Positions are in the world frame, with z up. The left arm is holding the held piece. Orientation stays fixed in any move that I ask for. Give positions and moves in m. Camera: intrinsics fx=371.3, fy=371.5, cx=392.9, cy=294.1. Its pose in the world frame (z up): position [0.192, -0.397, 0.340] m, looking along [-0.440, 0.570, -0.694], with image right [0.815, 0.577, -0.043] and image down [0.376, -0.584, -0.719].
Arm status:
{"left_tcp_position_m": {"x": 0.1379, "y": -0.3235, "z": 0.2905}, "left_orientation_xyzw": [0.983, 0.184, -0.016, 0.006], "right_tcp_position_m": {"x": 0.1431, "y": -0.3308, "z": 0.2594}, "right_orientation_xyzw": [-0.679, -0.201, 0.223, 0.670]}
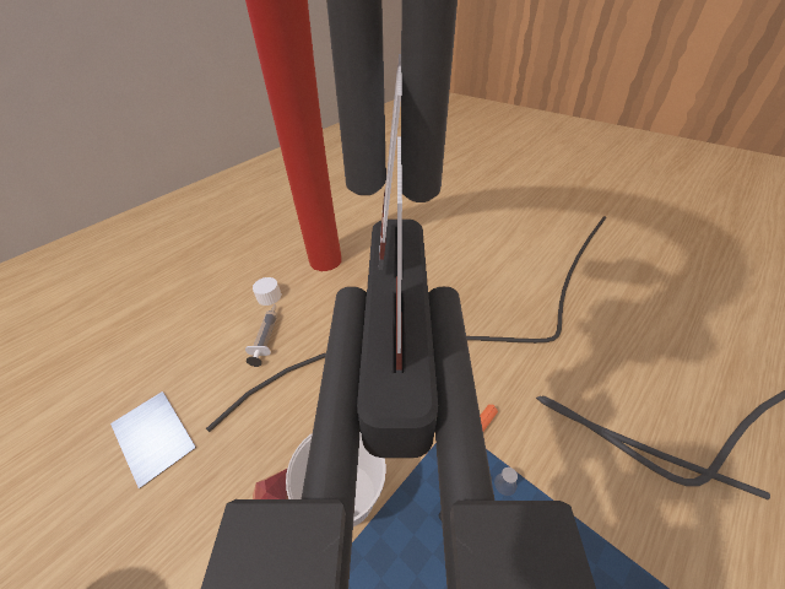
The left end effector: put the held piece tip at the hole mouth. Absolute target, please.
{"x": 0.1413, "y": -0.3200, "z": 0.2867}
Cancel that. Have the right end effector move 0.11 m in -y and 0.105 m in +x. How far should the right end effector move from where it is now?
{"x": 0.1050, "y": -0.1100, "z": 0.0000}
